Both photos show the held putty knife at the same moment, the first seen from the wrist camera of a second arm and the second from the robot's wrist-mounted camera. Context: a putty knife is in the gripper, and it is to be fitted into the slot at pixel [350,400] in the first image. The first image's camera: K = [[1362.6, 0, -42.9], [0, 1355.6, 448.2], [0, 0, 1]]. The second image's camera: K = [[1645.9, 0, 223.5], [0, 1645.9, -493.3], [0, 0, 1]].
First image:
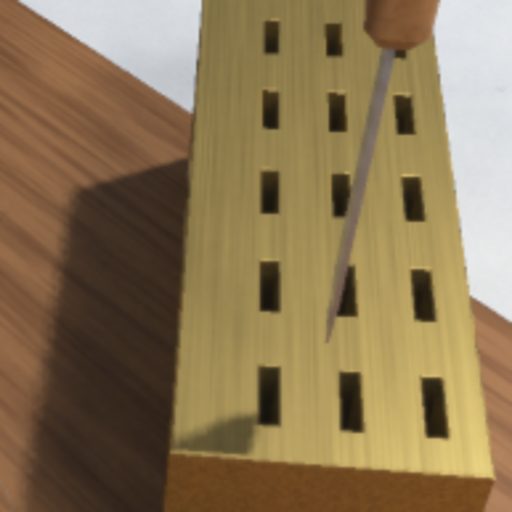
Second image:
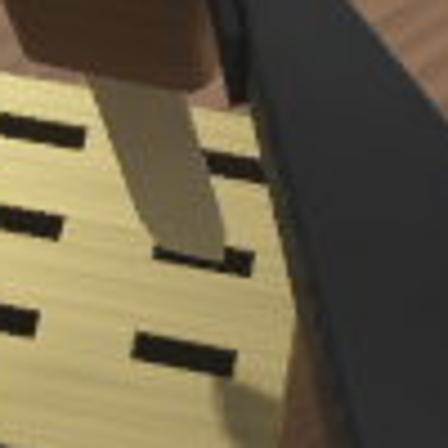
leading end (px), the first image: (327, 327)
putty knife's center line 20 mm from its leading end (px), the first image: (351, 218)
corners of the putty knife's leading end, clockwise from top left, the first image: (327, 312), (330, 312), (328, 343), (325, 342)
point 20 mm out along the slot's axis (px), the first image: (371, 311)
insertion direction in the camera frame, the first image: [0.06, 0.67, 0.74]
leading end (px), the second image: (192, 254)
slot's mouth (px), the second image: (203, 255)
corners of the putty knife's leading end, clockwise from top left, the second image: (163, 245), (223, 259), (221, 263), (161, 249)
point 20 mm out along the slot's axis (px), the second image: (198, 197)
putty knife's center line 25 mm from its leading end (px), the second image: (161, 163)
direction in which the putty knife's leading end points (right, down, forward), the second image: [0.14, 0.74, 0.66]
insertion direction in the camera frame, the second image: [0.02, 0.71, 0.70]
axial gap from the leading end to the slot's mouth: 16.3 mm
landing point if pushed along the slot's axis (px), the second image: (196, 299)
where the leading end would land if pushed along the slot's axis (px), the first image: (313, 398)
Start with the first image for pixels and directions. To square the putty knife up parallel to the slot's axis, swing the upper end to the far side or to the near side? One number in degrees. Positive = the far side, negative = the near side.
-7
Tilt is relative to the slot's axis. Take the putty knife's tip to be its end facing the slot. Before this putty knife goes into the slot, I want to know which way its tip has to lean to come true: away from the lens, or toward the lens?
Away from the lens
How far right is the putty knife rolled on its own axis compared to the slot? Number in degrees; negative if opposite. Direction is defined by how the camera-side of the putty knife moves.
-5
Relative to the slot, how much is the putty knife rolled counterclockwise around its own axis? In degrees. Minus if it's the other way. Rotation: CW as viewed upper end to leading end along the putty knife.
-5
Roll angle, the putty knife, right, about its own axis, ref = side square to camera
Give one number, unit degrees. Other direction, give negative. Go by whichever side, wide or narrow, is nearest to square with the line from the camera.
4
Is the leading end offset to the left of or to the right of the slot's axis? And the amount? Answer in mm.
5.9 mm left
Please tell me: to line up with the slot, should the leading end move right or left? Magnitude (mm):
5.9 mm right
